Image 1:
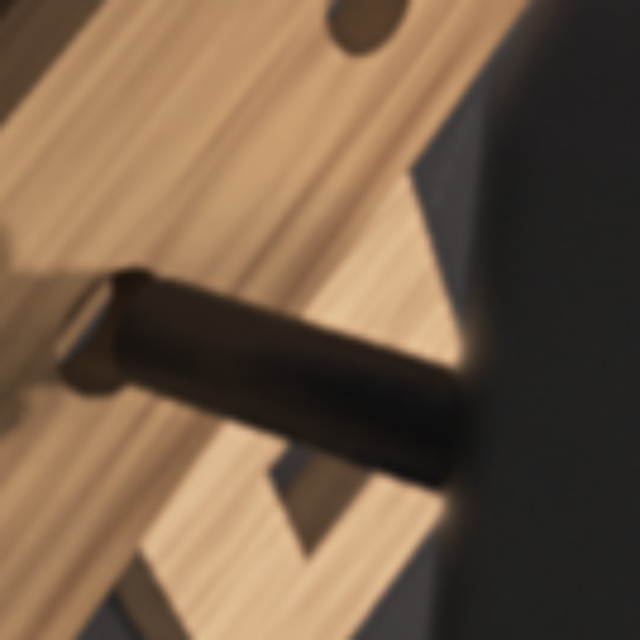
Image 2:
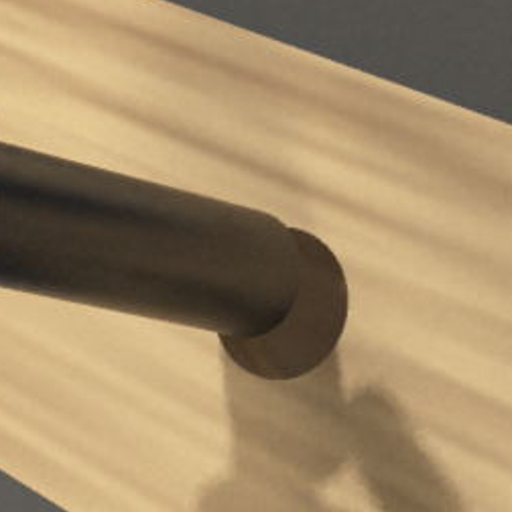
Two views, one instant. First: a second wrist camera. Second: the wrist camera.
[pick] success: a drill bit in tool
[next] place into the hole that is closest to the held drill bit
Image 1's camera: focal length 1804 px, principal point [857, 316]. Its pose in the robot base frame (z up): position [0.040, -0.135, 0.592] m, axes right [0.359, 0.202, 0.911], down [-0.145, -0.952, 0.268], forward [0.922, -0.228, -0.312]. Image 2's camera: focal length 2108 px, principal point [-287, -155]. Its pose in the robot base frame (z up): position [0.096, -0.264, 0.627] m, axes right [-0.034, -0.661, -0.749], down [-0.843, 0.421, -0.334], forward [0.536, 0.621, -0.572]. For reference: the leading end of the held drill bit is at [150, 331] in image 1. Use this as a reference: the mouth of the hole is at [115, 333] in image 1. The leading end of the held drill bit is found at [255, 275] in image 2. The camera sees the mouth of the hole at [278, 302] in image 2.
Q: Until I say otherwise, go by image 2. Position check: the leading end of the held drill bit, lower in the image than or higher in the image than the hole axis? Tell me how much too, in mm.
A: Higher, 1.4 mm
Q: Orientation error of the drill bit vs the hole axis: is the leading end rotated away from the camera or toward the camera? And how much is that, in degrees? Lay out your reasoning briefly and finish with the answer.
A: Leading end at [255, 275]
20 mm back along its center line: [74, 232]
If it were straight, that would be at [99, 221]
The difference has a component of 20.8 px away from the camera
At about 12.11 px/mm, that's 20.8 / 12.11 = 1.7 mm
Its rear end leans asin(1.7 / 20) = 5° that way, so its leading end points toward the camera
Answer: Toward, 5°
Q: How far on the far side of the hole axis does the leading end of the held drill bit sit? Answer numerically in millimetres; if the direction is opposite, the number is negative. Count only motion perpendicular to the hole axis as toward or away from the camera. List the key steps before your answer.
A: Image 2: leading end at [255, 275], hole at [278, 302]
Image 1: leading end at [150, 331], hole at [115, 333]
Let g be the gap along the axis, d the offset away from image 2's camera, and s the offset downward in image 2
s ≈ -1.4 mm
In image 2 it looks 2.1 mm out along the axis: 0.52 g + 0.85 d + 0.01 s = 2.1
In image 1 it looks 2.3 mm out along the axis: 0.76 g + 0.06 d - 0.65 s = 2.3
Solving: g = 1.7 mm, d = 1.4 mm
Answer: 1.4
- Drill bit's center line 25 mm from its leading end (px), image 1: [402, 416]
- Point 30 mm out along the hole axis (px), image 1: [415, 477]
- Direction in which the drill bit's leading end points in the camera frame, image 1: [-0.89, -0.25, 0.38]
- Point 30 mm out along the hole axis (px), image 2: [35, 221]
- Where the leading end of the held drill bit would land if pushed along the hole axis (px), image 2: [267, 279]
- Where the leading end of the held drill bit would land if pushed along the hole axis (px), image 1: [135, 324]
